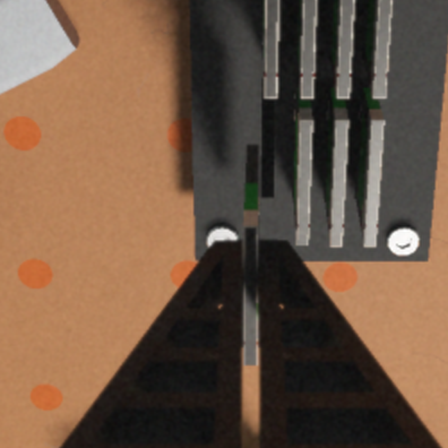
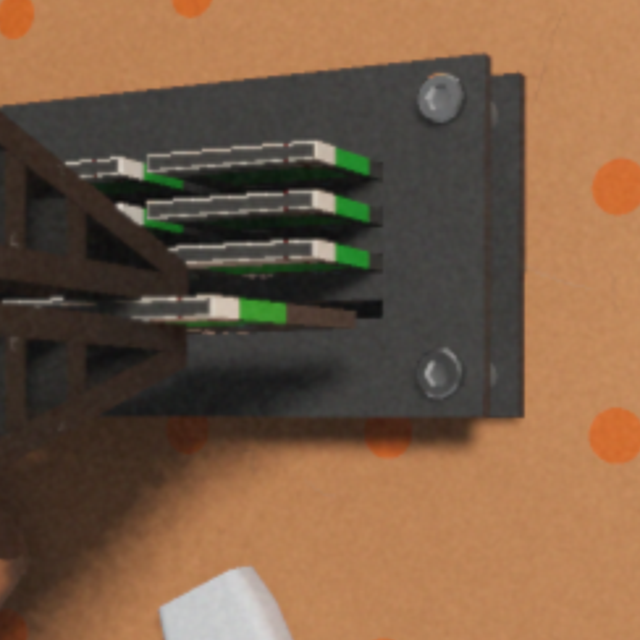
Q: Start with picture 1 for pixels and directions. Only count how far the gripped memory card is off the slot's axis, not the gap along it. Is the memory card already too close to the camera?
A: No
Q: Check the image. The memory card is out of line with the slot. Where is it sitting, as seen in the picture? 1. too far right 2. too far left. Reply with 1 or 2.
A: 2
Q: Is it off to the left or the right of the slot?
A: left
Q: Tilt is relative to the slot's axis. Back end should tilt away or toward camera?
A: away
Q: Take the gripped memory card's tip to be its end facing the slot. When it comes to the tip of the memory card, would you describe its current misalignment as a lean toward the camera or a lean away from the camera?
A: Away
